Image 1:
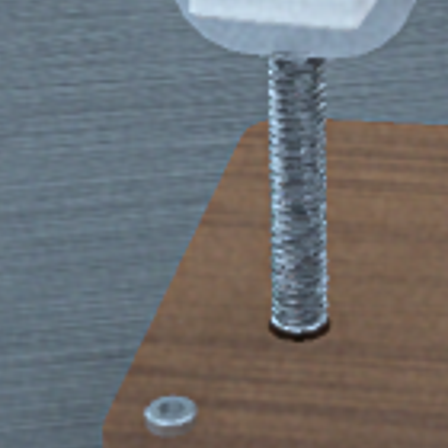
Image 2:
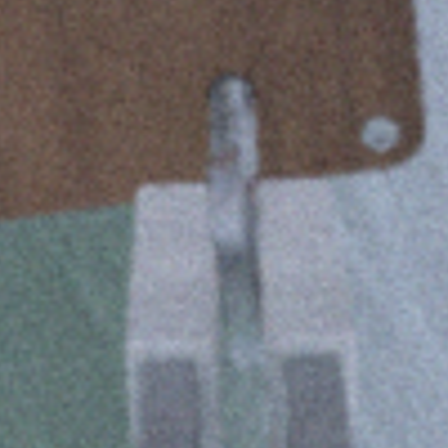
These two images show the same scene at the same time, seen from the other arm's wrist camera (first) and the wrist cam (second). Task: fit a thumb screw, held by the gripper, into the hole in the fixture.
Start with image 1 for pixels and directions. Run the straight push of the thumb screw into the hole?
Yes. It's lined up and straight, so push it straight in.
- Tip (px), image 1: [299, 319]
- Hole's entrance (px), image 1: [299, 325]
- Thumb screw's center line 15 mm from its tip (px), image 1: [297, 161]
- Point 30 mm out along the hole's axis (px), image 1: [295, 3]
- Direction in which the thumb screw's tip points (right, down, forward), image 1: [0.00, 0.97, 0.22]
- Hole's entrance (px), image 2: [231, 92]
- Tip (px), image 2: [231, 94]
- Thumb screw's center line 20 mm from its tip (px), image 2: [234, 187]
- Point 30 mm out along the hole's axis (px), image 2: [237, 240]
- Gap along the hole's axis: 1 mm
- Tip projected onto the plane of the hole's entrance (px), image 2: [231, 92]
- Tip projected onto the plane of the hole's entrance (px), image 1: [299, 325]
